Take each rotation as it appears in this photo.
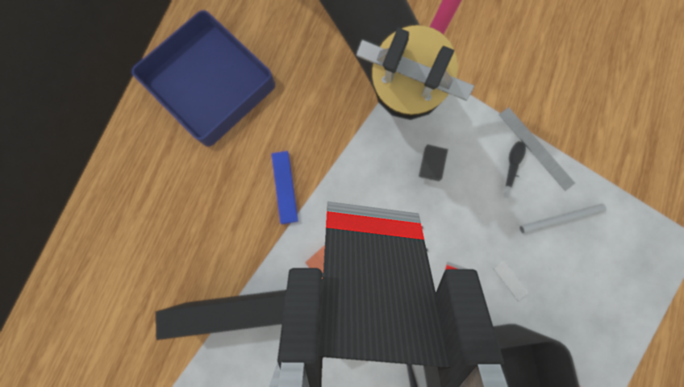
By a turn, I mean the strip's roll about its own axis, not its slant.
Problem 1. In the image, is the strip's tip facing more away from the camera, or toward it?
Away

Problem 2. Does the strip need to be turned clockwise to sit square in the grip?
No

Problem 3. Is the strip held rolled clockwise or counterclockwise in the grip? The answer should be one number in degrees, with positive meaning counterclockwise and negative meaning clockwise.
-10
